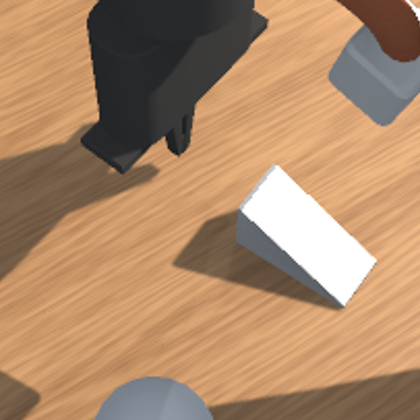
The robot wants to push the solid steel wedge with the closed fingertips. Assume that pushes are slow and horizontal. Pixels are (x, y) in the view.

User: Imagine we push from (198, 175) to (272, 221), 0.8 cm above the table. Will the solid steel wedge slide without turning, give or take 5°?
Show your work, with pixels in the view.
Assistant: In the view, it goes mostly right.
The center of mass is at (292, 232).
The push's line passes through the center of mass.
Pushing right, through the center of mass, slides it with almost no turn.
Answer: Yes.
